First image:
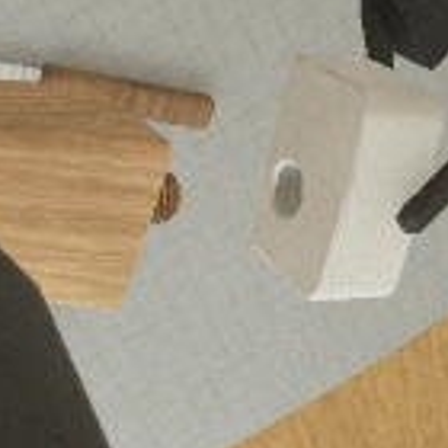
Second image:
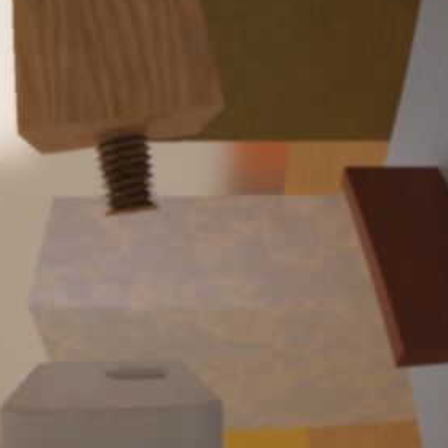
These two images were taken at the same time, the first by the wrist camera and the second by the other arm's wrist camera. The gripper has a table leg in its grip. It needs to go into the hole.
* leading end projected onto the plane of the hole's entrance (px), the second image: [135, 371]
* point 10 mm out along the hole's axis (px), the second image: [137, 314]
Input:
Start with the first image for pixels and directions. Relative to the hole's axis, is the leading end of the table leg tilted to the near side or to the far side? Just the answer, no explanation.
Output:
far side
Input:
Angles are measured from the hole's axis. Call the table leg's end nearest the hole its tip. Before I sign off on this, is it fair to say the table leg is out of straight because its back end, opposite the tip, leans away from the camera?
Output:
No
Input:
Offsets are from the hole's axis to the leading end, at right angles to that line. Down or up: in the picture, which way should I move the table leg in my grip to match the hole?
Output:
up
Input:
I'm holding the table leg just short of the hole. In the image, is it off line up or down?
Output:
down
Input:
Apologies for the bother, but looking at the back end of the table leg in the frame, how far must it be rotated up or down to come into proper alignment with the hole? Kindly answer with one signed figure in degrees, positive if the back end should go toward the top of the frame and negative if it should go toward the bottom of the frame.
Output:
-3°
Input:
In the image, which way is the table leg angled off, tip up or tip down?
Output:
Tip down
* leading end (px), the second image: [132, 213]
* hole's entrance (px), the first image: [285, 189]
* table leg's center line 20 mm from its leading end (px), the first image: [77, 190]
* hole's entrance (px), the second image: [139, 373]
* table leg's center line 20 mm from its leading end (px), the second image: [116, 99]
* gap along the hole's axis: 27.4 mm
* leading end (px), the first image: [166, 197]
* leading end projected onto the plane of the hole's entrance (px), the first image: [285, 198]
